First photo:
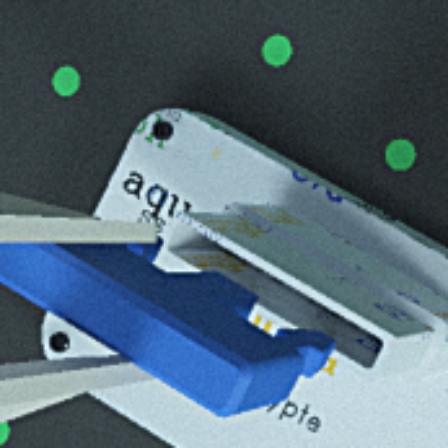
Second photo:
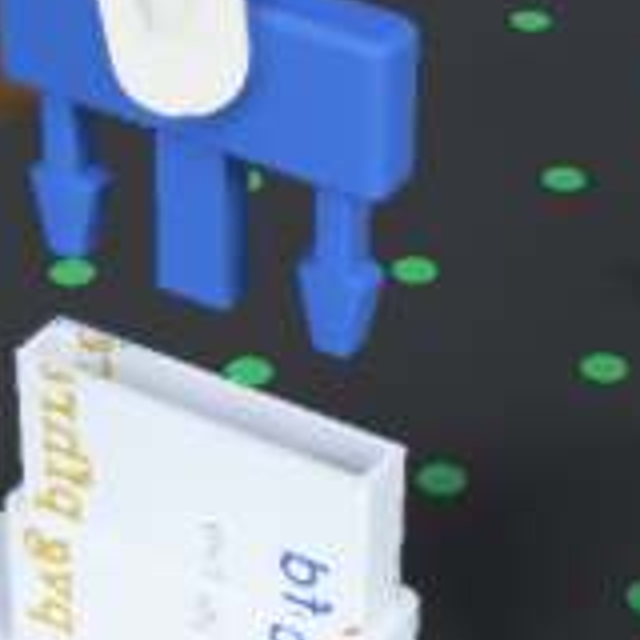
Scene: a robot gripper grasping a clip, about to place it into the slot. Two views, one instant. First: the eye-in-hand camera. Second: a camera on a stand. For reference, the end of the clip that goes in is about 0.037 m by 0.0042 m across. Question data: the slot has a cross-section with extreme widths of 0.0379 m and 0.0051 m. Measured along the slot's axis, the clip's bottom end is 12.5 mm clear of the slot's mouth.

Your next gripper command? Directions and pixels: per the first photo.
It's lined up and straight, so slide it straight in.
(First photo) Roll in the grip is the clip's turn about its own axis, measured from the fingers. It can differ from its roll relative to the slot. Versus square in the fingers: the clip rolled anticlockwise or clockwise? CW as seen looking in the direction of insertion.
clockwise
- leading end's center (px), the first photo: (233, 296)
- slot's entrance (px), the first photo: (273, 294)
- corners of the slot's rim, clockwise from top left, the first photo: (179, 220), (386, 341), (370, 371), (164, 249)
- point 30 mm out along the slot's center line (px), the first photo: (169, 302)
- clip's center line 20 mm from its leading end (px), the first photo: (157, 302)
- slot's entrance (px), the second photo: (207, 399)
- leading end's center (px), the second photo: (204, 292)
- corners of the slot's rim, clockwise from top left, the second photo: (31, 350), (62, 325), (389, 450), (362, 478)
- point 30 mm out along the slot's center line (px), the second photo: (205, 132)
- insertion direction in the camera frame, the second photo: [-0.04, 0.79, 0.61]
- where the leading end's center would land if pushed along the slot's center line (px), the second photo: (205, 398)
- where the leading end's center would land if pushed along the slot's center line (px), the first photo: (271, 293)
